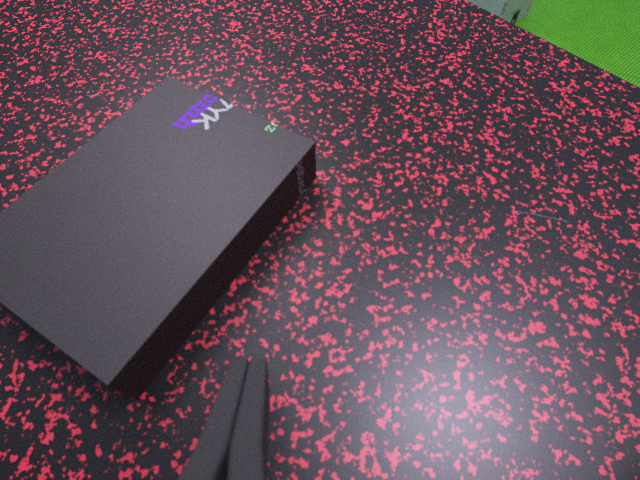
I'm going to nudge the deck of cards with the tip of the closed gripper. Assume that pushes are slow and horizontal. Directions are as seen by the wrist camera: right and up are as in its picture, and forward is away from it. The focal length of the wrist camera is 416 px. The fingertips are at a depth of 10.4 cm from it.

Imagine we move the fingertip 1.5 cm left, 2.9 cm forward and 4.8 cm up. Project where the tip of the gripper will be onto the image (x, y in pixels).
(218, 200)

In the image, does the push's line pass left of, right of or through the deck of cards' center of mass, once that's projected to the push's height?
Right of it

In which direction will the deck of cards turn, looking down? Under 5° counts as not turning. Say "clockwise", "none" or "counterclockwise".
counterclockwise

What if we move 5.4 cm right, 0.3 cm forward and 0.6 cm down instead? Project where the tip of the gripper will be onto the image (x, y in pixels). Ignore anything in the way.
(462, 398)
